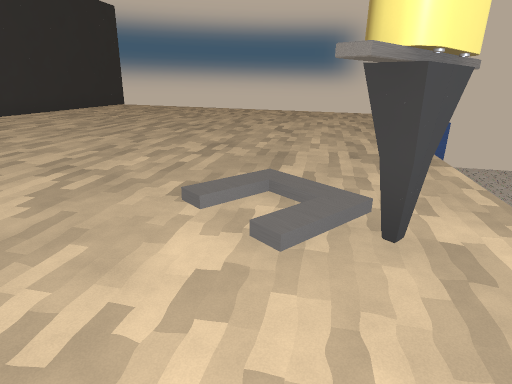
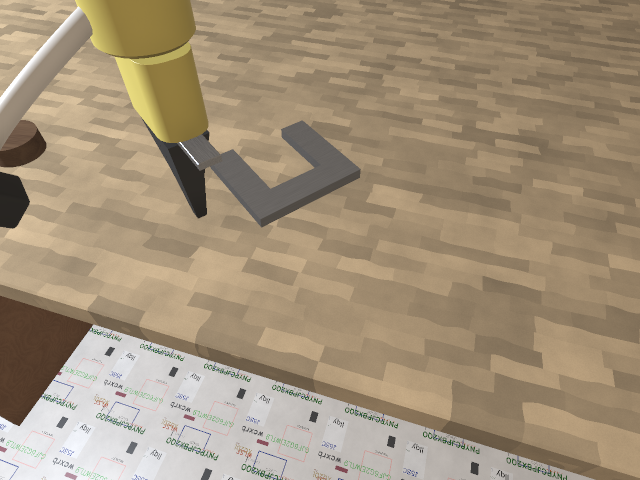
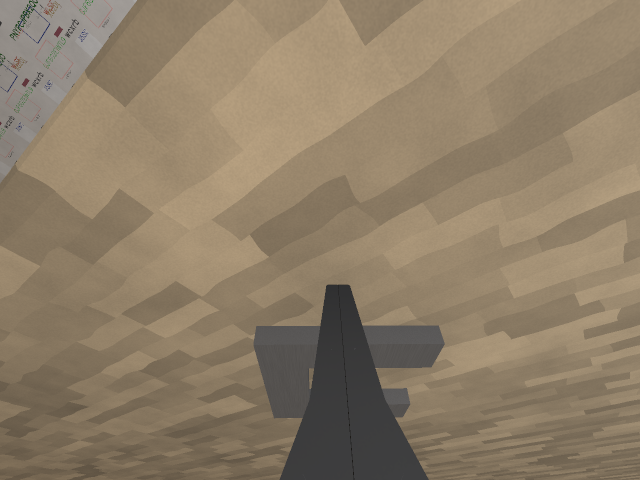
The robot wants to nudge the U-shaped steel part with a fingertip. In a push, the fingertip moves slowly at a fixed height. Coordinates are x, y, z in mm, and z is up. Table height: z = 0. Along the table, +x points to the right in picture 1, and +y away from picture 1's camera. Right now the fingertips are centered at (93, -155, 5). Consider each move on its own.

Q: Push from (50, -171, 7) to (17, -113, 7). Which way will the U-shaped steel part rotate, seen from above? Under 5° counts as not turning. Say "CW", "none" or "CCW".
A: CW

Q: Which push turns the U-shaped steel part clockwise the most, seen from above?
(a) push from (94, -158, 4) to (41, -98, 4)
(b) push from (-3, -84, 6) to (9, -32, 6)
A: (b)

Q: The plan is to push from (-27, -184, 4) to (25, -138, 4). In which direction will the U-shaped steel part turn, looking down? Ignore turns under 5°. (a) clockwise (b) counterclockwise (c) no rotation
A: b

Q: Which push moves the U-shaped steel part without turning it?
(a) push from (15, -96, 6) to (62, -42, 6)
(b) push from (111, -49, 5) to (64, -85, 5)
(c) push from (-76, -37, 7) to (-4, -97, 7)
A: (a)

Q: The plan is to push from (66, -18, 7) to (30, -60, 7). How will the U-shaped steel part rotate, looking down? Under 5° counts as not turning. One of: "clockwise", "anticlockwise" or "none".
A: anticlockwise
